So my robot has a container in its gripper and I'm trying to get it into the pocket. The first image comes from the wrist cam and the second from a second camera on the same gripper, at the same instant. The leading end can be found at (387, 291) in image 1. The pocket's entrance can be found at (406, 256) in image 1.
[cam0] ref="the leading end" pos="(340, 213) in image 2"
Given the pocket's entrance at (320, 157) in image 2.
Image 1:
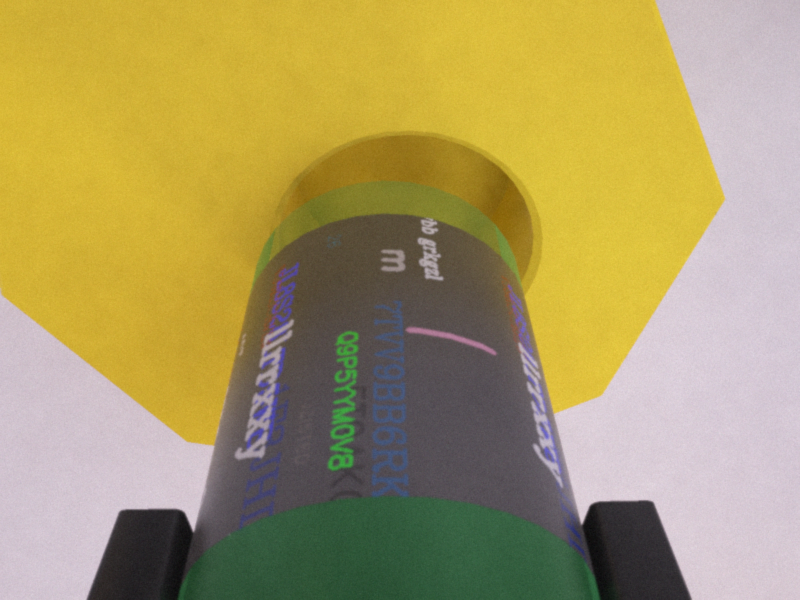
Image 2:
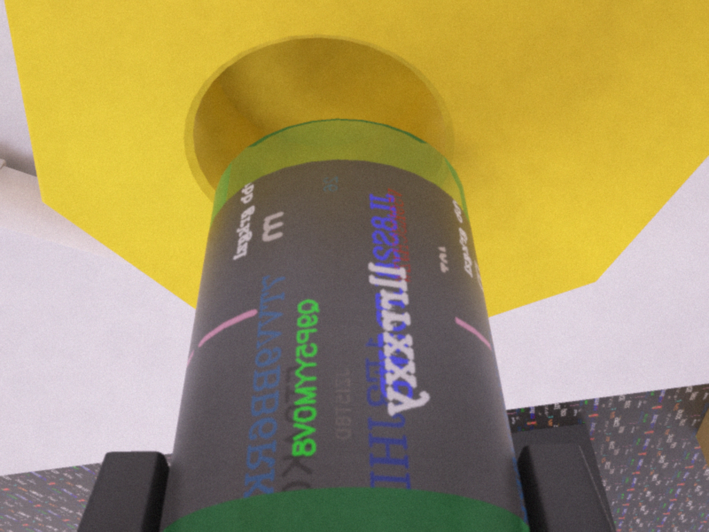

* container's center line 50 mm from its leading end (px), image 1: (388, 467)
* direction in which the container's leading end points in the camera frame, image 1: [-0.02, -0.63, 0.77]
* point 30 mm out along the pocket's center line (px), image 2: (320, 244)
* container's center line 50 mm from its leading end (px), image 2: (343, 401)
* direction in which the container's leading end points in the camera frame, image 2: [-0.03, -0.78, 0.63]
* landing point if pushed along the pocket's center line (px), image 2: (339, 165)
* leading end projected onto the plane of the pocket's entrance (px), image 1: (387, 247)
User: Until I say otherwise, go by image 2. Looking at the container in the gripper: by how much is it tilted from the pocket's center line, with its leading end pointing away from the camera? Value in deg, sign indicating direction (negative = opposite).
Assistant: -0.4
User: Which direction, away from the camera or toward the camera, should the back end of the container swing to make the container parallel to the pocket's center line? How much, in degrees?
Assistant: toward, 0.4 degrees
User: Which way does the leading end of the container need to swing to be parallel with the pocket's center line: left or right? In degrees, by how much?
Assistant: left, 0.3 degrees
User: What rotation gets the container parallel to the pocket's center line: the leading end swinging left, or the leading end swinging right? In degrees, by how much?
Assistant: left, 0.3 degrees
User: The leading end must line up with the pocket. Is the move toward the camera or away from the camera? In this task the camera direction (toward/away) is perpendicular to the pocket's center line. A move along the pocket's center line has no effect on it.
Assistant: toward
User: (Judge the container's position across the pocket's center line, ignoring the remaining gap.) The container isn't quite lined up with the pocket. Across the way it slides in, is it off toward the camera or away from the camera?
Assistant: away
